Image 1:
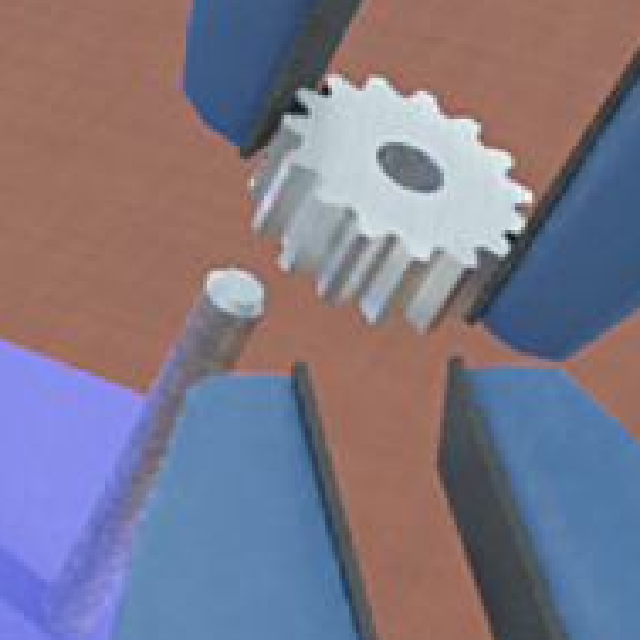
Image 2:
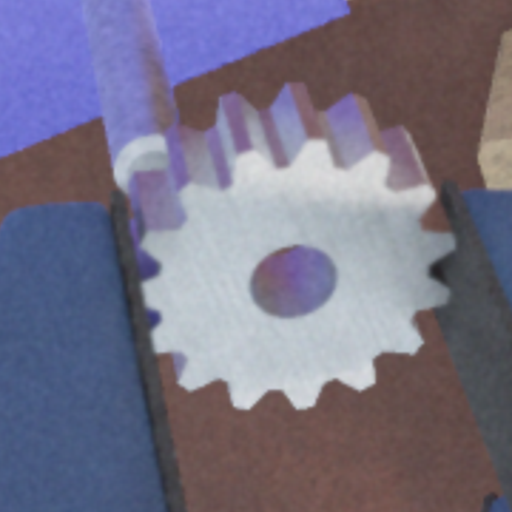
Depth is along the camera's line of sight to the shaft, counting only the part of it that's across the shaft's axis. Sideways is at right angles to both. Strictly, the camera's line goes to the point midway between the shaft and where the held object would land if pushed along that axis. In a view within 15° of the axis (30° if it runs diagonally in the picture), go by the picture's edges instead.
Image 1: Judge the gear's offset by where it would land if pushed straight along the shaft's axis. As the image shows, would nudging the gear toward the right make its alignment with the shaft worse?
Yes
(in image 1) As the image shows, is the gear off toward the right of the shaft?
Yes
